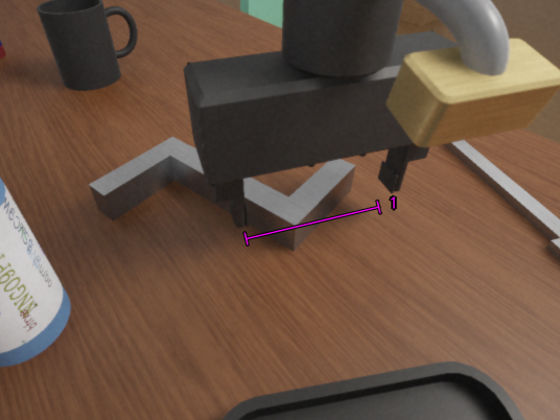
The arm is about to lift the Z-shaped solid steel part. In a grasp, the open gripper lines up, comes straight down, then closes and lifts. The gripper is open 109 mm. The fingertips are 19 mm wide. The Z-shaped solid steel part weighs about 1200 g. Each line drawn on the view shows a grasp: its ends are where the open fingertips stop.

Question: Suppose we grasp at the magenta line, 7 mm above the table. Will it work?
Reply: No
